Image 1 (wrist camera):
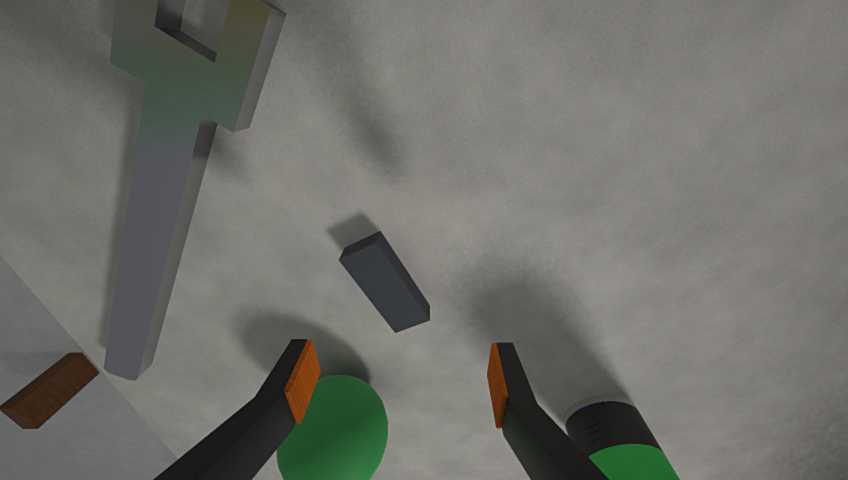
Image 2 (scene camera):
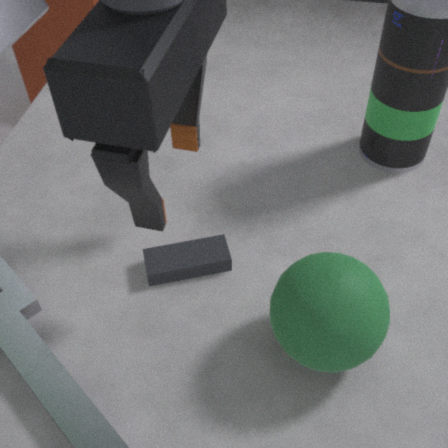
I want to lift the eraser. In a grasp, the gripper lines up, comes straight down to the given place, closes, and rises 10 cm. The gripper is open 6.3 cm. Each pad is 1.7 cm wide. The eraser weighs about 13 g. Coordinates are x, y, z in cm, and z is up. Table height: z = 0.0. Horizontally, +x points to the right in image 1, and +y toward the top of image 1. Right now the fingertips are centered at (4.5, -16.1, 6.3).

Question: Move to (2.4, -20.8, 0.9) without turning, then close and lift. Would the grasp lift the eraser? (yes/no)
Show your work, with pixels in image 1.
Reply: Open fingertips: (327, 333) and (431, 335)
Their height above the table: 0.9 cm
Way in: clear.
The fingers overlap it by 0.3 cm from their tips.
They only catch its edge, so the first finger pushes it aside.
Answer: no

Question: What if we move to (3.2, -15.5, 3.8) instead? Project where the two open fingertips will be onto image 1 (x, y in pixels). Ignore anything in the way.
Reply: (305, 298) and (451, 300)

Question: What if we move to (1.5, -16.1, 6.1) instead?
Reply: (240, 348) and (406, 351)

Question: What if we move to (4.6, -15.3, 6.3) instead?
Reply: (315, 339) and (493, 342)

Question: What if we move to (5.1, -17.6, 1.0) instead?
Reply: (365, 294) and (482, 295)

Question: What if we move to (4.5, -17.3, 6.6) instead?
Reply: (319, 384) and (486, 387)

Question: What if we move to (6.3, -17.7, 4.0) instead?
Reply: (378, 338) and (517, 340)

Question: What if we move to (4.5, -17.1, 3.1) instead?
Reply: (343, 314) and (475, 316)

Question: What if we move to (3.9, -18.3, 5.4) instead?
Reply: (319, 372) and (465, 375)
